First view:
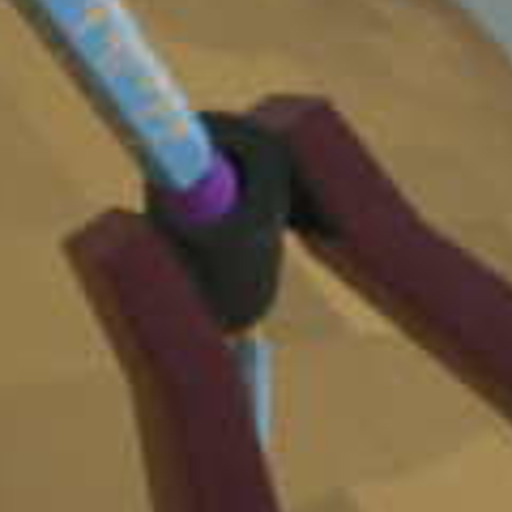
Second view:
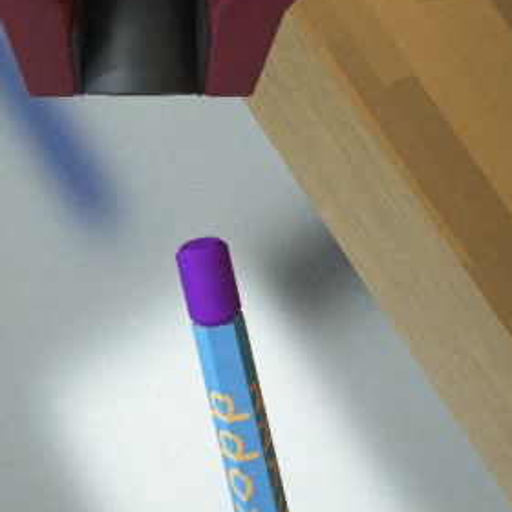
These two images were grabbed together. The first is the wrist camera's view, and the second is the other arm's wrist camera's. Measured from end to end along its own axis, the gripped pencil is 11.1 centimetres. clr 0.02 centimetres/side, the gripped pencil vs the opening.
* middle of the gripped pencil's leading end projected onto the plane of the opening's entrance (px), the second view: [198, 92]
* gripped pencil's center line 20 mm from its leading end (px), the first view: [154, 124]
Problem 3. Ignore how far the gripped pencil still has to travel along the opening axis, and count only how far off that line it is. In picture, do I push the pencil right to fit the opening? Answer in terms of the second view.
No
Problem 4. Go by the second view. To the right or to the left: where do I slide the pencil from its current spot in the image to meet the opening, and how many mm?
To the left, 8.8 mm
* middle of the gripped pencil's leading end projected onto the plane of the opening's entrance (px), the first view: [202, 266]
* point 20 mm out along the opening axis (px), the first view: [216, 102]
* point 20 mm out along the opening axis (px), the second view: [140, 223]
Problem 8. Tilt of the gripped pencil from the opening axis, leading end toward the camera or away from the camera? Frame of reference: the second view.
toward
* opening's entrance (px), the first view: [215, 175]
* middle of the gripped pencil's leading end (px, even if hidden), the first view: [202, 192]
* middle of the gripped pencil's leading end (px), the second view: [199, 243]
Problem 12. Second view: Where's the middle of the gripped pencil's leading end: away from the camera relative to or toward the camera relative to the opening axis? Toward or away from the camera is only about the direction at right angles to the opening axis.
toward
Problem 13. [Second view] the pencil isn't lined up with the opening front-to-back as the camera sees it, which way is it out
forward, toward the camera
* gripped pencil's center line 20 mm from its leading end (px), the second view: [230, 377]
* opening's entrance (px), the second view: [140, 94]
